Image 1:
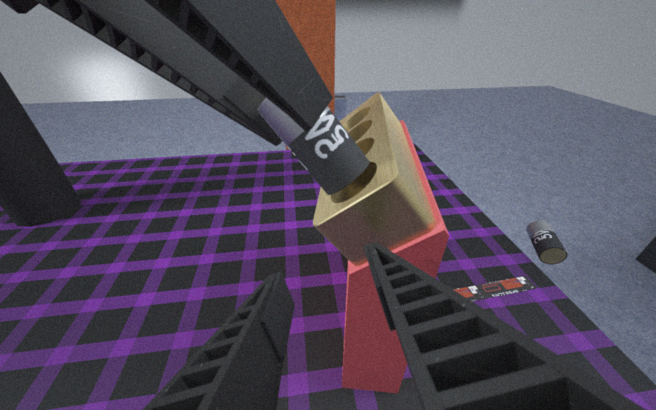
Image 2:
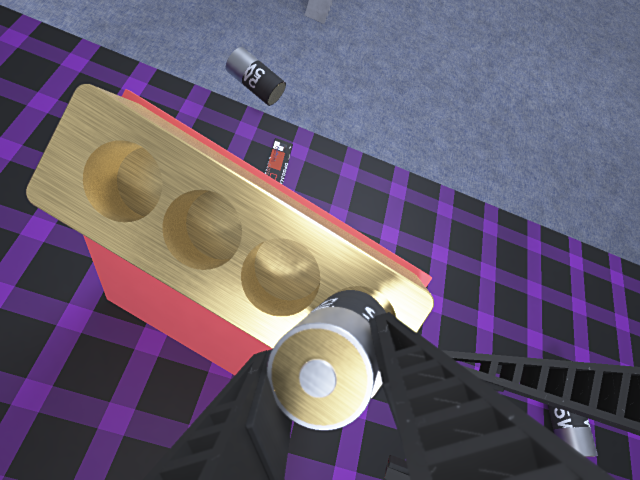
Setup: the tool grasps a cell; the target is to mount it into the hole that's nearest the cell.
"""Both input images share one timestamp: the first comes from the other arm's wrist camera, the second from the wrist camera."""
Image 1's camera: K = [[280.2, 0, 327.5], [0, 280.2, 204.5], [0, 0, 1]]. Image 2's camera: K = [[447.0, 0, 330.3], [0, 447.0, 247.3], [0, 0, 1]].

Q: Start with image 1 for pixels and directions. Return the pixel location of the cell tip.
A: (348, 178)
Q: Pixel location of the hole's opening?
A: (352, 181)
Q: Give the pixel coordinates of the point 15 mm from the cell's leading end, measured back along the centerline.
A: (328, 153)
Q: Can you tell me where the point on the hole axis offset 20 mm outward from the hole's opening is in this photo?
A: (326, 151)
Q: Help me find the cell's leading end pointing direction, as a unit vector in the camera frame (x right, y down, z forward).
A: [0.63, 0.74, 0.23]
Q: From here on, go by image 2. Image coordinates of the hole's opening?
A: (357, 324)
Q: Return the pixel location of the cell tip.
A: (351, 327)
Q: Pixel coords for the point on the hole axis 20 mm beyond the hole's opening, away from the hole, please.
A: (359, 344)
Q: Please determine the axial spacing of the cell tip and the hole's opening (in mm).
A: 2.2 mm
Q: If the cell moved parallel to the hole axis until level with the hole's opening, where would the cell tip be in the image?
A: (351, 325)
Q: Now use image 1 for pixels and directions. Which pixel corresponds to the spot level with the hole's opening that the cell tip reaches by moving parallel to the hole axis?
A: (351, 181)
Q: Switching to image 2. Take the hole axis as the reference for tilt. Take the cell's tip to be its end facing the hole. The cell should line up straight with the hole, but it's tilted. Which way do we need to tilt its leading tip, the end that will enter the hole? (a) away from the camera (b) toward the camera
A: b
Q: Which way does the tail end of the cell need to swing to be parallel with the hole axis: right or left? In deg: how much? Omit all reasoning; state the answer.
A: right, 9°
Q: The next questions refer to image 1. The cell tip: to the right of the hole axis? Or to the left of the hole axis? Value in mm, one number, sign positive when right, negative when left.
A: -0.5
